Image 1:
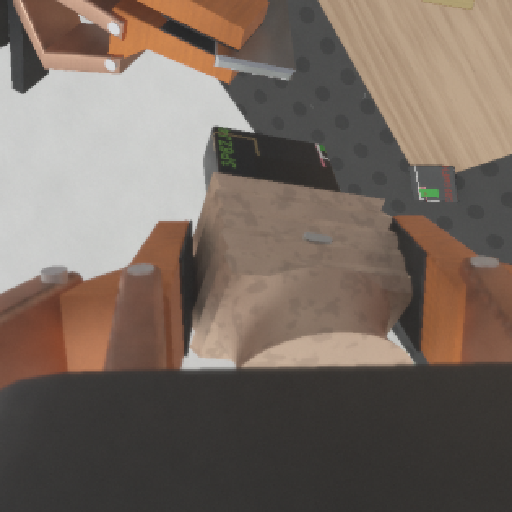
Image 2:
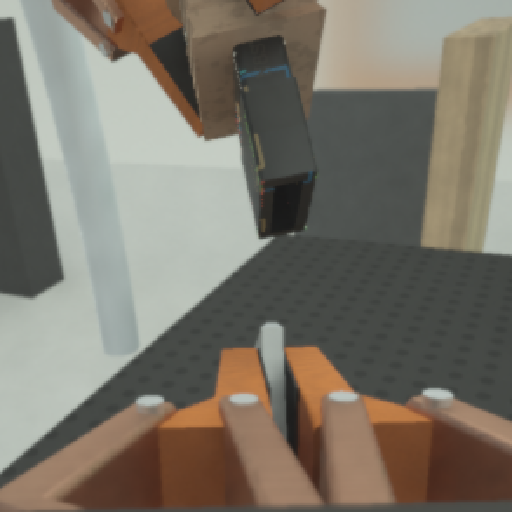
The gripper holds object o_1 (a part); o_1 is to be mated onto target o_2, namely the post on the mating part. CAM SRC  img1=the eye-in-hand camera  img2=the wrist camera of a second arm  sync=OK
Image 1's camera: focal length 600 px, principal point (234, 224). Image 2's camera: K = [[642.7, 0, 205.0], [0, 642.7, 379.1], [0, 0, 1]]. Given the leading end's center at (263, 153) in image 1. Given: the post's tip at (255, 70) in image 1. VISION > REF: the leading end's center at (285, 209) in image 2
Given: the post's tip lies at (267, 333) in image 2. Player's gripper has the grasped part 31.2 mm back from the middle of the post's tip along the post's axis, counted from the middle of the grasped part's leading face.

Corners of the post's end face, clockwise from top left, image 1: (219, 60), (291, 74), (289, 79), (218, 66)
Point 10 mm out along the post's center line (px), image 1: (256, 90)
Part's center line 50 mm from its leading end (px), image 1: (293, 278)
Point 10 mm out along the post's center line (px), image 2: (265, 291)
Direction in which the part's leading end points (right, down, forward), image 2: [0.19, 0.97, -0.16]
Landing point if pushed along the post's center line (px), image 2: (290, 334)
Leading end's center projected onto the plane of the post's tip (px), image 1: (259, 86)
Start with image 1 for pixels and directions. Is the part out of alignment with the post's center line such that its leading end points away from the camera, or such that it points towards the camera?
Away
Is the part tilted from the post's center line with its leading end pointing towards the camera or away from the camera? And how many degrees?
Away, 8°
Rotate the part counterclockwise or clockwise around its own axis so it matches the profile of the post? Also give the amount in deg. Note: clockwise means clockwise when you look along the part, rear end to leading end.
Counterclockwise, 2°
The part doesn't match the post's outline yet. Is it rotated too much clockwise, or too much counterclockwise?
It's rotated too much clockwise.
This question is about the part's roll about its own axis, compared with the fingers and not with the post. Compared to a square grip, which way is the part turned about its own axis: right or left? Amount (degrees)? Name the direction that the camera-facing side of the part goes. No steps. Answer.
Right, 17°
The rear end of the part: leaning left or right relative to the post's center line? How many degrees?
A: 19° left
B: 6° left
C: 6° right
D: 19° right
C
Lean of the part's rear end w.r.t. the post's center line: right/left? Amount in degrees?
Right, 6°
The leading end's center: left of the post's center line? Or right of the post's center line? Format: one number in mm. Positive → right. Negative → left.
1.1
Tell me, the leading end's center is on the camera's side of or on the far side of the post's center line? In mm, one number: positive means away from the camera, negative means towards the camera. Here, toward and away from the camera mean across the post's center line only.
6.3
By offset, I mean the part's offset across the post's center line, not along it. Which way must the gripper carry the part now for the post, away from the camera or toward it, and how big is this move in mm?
Toward the camera, 6.3 mm.
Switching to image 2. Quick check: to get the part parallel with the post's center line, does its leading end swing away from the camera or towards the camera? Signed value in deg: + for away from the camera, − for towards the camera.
2
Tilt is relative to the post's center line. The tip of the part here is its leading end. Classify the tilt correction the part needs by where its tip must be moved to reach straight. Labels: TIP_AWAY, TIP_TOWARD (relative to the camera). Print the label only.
TIP_AWAY
